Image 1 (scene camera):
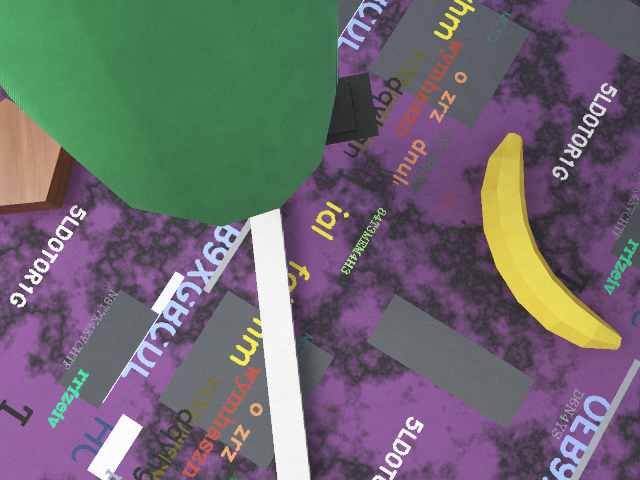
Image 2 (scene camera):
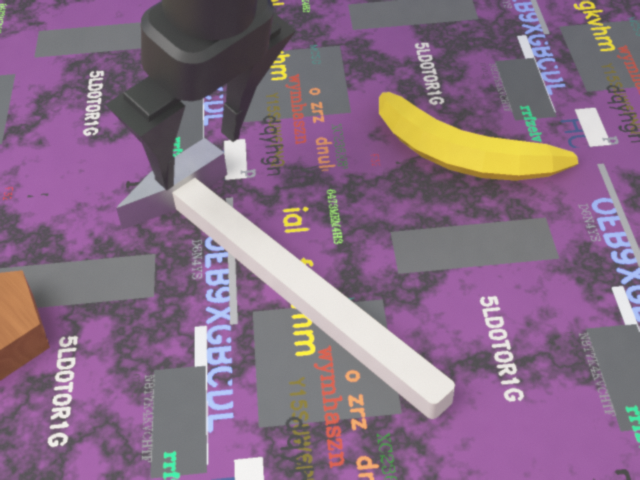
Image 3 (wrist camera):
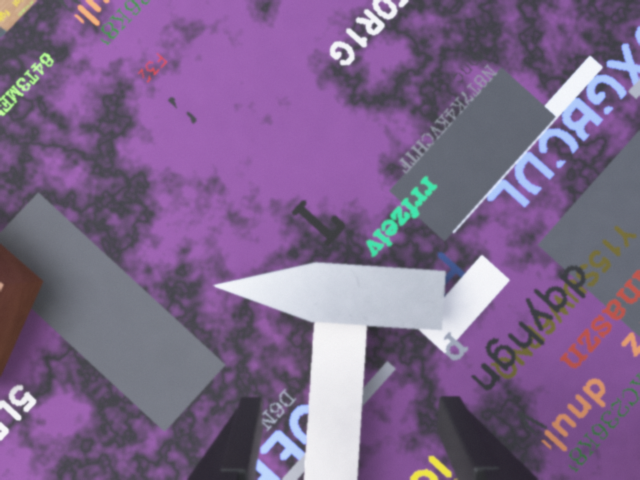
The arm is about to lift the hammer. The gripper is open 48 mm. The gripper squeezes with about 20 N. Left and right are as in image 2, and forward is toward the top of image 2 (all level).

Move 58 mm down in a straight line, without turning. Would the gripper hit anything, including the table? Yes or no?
Yes
